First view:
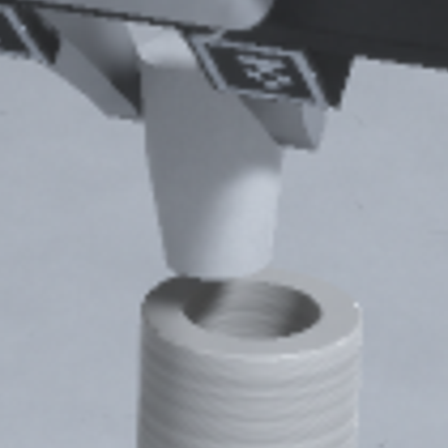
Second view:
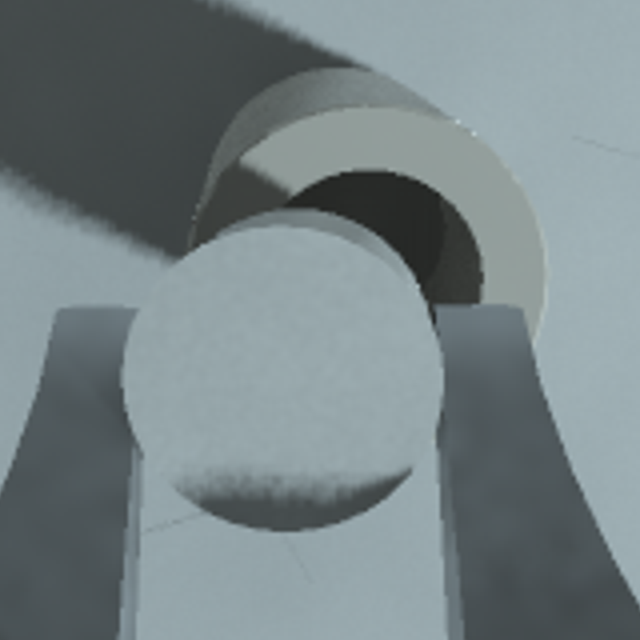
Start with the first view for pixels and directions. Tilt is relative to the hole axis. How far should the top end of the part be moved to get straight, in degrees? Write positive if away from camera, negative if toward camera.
-3°
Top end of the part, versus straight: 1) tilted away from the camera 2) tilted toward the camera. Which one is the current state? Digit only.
1
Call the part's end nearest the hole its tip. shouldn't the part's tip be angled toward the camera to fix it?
no
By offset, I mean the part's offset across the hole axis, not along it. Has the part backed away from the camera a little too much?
Yes
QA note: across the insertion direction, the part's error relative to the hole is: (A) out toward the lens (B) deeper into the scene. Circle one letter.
B
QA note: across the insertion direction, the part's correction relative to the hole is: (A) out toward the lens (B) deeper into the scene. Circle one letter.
A
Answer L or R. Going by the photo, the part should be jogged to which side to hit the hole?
R
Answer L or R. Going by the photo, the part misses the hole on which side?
L
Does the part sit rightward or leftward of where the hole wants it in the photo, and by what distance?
Leftward, 5.0 mm
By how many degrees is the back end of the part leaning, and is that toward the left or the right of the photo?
4°, toward the left.
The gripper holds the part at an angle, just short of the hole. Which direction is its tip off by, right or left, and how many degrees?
Right, 4 degrees
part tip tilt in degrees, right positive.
4
